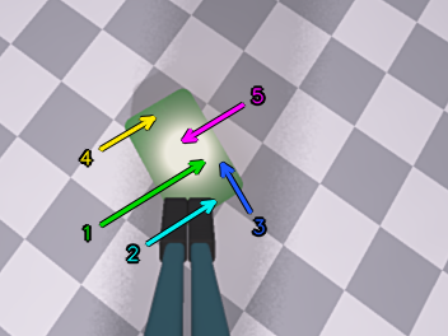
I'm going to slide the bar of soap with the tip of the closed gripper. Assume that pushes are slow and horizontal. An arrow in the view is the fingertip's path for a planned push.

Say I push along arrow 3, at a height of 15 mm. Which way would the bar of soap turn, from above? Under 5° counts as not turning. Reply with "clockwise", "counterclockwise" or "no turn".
counterclockwise
